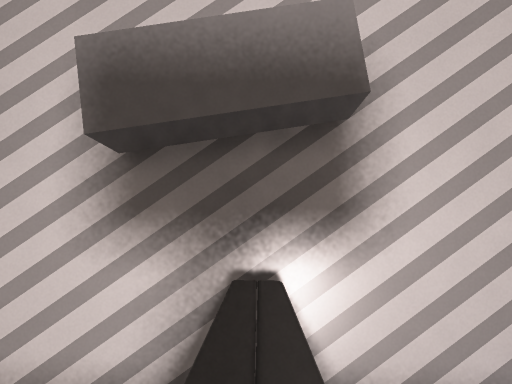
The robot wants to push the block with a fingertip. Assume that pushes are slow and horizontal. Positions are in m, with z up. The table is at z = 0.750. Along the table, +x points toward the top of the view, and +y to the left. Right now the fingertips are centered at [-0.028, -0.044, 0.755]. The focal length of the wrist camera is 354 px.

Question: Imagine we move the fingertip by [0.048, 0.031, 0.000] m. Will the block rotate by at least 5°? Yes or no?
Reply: Yes
